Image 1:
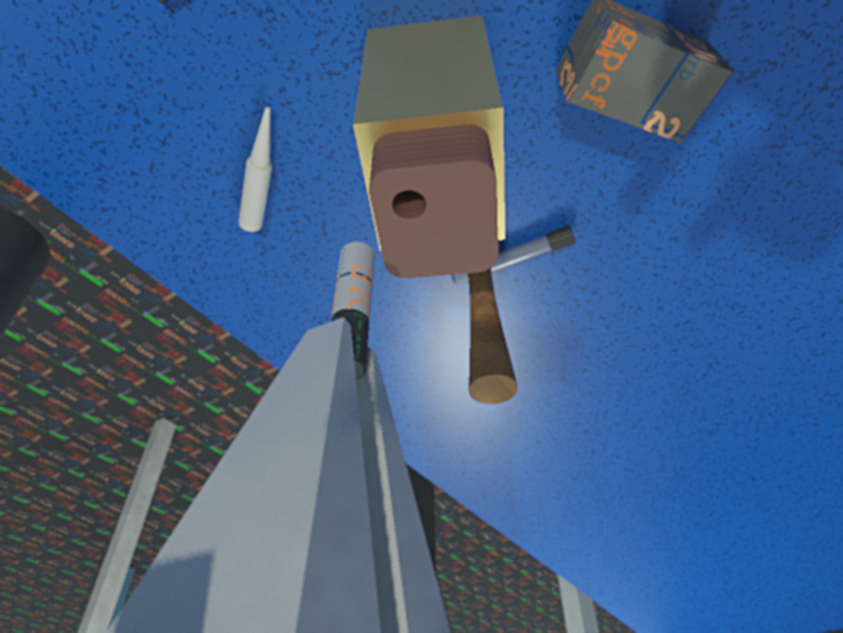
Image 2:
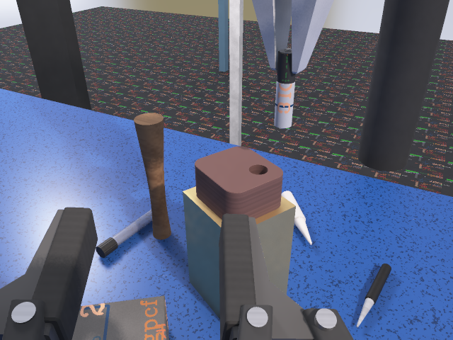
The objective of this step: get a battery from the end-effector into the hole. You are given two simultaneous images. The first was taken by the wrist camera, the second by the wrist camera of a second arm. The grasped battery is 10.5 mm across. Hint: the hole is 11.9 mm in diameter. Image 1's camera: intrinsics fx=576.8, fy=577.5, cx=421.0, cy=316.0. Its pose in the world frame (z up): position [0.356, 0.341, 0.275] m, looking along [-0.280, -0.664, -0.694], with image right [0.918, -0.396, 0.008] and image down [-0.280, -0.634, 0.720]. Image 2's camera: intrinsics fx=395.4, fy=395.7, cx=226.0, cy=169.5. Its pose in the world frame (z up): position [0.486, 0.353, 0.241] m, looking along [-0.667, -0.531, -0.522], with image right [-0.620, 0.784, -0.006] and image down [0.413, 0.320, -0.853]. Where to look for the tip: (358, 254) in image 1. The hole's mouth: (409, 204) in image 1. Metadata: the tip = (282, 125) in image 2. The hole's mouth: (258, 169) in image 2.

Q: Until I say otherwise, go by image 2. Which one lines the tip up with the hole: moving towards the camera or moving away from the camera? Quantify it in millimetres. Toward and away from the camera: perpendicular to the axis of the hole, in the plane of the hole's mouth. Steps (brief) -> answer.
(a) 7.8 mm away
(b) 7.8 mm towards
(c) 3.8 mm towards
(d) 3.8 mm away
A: Image 2: tip at (282, 125), hole at (258, 169)
Image 1: tip at (358, 254), hole at (409, 204)
Let g be the gap along the axis, d the offset away from image 2's camera, and s the offset to the right in image 2
s ≈ 13.3 mm
In image 2 it looks 27.3 mm out along the axis: 0.85 g + 0.52 d - 0.02 s = 27.3
In image 1 it looks -15.4 mm across the axis (right is positive): -0.56 d - 0.83 s = -15.4
Solving: g = 27.7 mm, d = 7.8 mm
So: b

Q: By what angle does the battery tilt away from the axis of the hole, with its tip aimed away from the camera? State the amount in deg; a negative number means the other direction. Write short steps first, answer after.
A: If it were straight, the battery would be seen about 65° from end-on
It's seen about 66° from end-on
Its back end leans 66 - 65 = 1° away from the camera, so its tip points towards the camera
So: -1

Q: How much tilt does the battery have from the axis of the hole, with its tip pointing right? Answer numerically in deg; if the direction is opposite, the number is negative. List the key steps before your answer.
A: Tip at (282, 125)
30 mm back along its center line: (286, 76)
If it were straight, that would be at (286, 76)
The difference has a component of 0.3 px left
At about 1.79 px/mm, that's 0.3 / 1.79 = 0.2 mm
Its back end leans asin(0.2 / 30) = 0° that way
So: 0
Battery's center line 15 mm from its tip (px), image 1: (354, 289)
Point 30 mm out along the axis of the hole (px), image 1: (408, 262)
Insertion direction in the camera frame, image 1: [-0.01, -0.72, 0.69]
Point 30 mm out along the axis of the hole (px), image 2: (260, 125)
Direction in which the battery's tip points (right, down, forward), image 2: [0.01, 0.86, 0.50]
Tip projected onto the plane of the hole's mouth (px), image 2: (279, 164)
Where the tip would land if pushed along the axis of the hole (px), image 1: (363, 201)

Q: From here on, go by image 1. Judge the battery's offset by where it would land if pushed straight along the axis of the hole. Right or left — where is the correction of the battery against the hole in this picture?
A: Right
